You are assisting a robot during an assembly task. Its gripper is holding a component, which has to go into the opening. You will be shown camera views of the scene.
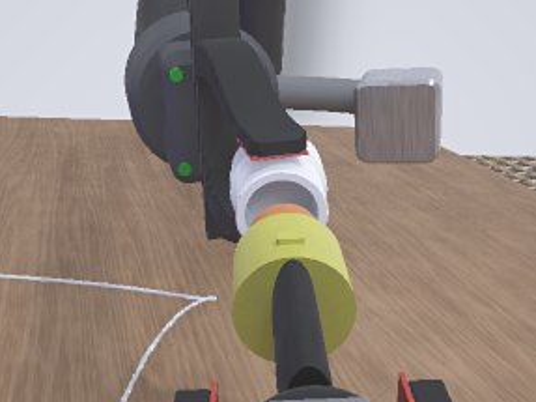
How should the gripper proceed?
It's lined up and straight, so push it straight in.
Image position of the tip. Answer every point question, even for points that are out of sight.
(284, 235)
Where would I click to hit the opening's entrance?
(281, 215)
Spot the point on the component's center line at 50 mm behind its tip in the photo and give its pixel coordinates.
(300, 365)
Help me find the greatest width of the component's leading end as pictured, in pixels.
69 px
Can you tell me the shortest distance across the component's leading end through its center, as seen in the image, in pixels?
62 px
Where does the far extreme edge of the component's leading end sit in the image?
(288, 266)
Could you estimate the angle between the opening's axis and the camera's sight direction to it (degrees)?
23°
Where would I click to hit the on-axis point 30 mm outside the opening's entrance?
(289, 273)
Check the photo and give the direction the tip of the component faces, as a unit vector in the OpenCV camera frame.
[-0.01, -0.43, 0.90]
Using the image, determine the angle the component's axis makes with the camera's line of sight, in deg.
24°
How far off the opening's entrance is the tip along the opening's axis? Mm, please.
11.0 mm
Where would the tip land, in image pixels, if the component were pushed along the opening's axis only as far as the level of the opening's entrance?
(281, 216)
